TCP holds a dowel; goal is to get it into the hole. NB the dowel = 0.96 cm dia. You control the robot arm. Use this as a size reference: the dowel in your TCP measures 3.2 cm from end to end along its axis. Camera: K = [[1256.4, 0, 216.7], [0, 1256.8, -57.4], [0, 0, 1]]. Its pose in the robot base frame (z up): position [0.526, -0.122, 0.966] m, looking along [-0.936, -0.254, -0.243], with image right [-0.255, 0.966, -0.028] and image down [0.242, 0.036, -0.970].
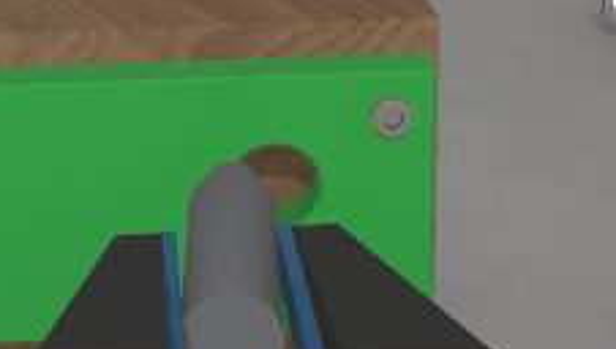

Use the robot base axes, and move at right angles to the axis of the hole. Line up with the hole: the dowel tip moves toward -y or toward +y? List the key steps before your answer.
Move to the right ≈ 5.0 mm, along [-0.28, 0.95, 0.10]
Move away from the viewer ≈ 4.9 mm, along [-0.03, 0.10, -1.00]
y: 5.0 × 0.95 + 4.9 × 0.1 = 5.2 mm
=> +y
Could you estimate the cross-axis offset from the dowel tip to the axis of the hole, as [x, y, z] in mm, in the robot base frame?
[-1.5, 5.2, -4.3]
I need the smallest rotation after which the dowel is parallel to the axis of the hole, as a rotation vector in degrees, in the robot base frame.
[0, 0, 2]
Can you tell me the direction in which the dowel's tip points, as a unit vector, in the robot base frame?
[-0.97, -0.24, 0.00]
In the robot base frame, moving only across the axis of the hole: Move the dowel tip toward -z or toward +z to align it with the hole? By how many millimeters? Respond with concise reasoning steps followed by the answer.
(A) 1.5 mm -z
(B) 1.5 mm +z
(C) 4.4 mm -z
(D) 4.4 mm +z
Move to the right ≈ 5.0 mm, along [-0.28, 0.95, 0.10]
Move away from the viewer ≈ 4.9 mm, along [-0.03, 0.10, -1.00]
z: 5.0 × 0.1 + 4.9 × -1.0 = -4.4 mm
=> C
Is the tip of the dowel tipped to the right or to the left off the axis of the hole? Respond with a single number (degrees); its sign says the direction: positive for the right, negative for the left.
+2
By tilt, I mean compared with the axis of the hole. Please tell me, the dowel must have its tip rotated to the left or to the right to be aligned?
To the left.
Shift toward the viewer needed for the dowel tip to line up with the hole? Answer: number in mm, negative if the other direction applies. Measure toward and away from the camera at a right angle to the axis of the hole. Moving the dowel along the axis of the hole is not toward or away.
-4.9
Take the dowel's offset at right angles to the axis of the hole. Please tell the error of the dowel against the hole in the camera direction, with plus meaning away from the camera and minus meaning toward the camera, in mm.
-4.9 mm
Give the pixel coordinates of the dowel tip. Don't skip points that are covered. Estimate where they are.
(232, 187)
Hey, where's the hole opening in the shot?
(274, 190)
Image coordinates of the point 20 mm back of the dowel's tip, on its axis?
(231, 273)
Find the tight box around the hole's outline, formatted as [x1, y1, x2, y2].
[229, 148, 320, 231]
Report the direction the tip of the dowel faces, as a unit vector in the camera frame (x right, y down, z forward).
[0.01, -0.24, 0.97]
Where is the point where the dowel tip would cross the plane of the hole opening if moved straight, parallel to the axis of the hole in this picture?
(229, 159)
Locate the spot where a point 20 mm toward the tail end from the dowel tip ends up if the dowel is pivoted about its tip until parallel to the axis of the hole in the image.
(240, 273)
